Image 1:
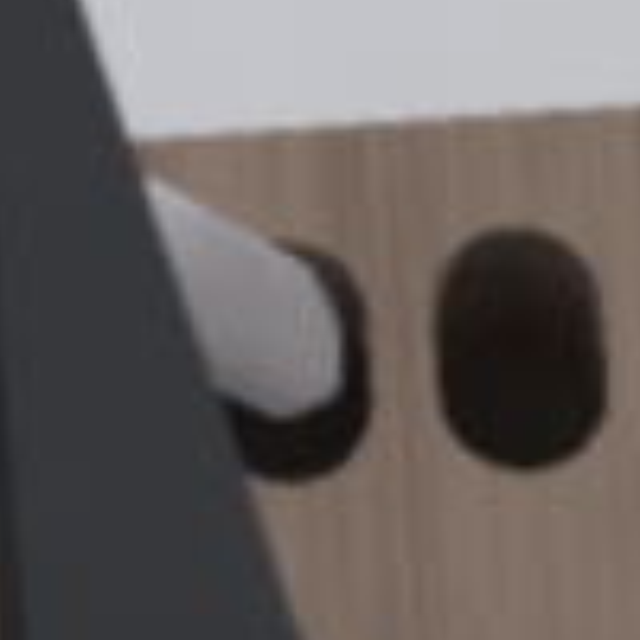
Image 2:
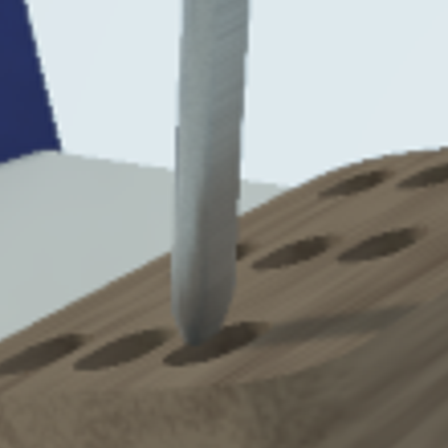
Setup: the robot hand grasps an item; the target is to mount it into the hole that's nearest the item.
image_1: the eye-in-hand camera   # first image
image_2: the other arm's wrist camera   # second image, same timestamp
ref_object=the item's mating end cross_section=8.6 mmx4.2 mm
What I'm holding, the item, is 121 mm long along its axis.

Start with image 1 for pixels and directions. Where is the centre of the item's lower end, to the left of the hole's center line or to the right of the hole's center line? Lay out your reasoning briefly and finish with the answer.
Leading end at x=318, y=355, hole at x=286, y=361
Gap along the axis ≈ 1.1 mm
Pushed straight in, it lands at x=319, y=359
Its miss has a component of 33.1 px to the right
Scale that way ≈ 18.38 px/mm
Offset = 33.1 / 18.38 = 1.8 mm
Final answer: right
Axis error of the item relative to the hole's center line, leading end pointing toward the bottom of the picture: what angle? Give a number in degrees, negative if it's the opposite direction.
4
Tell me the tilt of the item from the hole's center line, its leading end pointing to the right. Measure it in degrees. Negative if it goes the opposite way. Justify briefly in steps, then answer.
Leading end at x=318, y=355
10 mm back along its center line: x=232, y=310
If it were straight, that would be at x=308, y=318
The difference has a component of 75.9 px to the left
At about 19.36 px/mm, that's 75.9 / 19.36 = 3.9 mm
Its tail end leans asin(3.9 / 10) = 23° that way, so its leading end points to the right
Final answer: 23
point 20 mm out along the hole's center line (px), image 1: x=261, y=284
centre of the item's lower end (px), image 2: x=201, y=333
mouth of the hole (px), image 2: x=218, y=342
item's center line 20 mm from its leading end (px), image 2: x=208, y=158
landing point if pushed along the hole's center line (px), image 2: x=204, y=343
